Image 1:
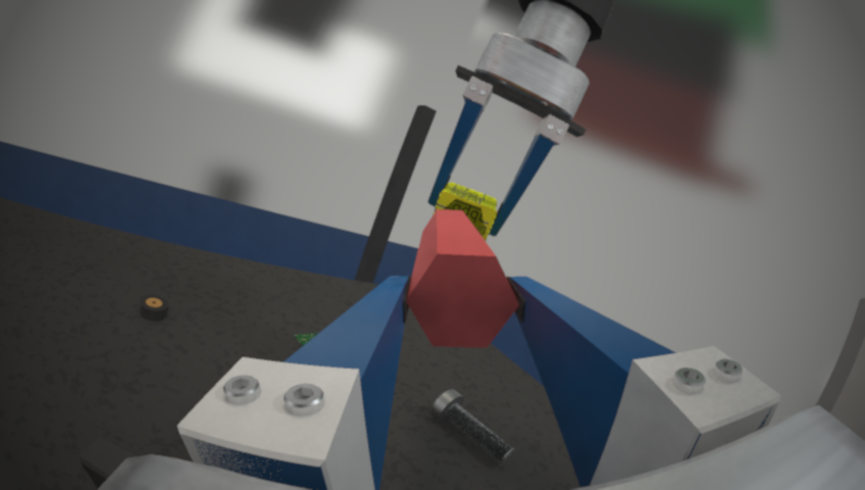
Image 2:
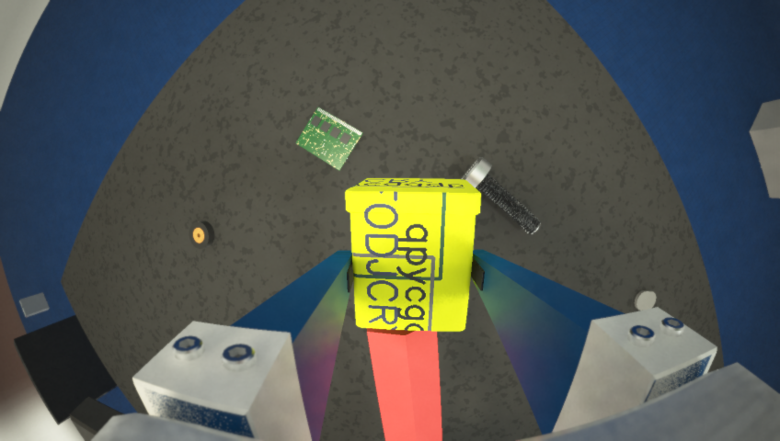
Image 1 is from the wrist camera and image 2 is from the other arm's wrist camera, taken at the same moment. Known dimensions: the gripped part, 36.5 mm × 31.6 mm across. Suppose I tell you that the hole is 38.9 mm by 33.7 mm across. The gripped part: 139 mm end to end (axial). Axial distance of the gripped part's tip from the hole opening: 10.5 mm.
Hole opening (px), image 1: (460, 224)
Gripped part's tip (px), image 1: (448, 232)
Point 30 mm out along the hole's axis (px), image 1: (457, 233)
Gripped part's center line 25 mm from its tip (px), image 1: (449, 238)
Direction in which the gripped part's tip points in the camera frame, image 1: [0.01, -0.20, 0.98]
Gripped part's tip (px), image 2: (399, 318)
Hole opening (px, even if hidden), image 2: (412, 306)
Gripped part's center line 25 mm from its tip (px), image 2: (403, 361)
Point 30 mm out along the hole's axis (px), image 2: (410, 358)
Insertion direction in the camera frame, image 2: [-0.01, -0.97, -0.24]
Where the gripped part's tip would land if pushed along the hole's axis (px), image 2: (399, 299)
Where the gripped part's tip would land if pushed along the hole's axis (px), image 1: (449, 228)
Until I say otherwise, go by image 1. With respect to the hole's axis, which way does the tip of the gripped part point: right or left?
Left
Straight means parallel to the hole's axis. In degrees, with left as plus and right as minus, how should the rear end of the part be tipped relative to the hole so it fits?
+8.5°
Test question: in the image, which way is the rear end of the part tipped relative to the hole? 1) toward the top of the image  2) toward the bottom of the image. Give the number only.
1
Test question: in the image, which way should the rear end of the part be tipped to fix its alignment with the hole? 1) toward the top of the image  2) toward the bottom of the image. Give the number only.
2
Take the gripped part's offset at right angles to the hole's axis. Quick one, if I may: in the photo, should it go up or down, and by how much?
Up, 3.9 mm
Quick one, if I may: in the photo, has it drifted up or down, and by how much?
Down, 3.9 mm
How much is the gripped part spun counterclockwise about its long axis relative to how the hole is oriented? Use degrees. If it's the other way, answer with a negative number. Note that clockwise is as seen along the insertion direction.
+16.7
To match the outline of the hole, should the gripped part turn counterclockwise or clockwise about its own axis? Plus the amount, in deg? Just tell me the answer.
16.7° clockwise
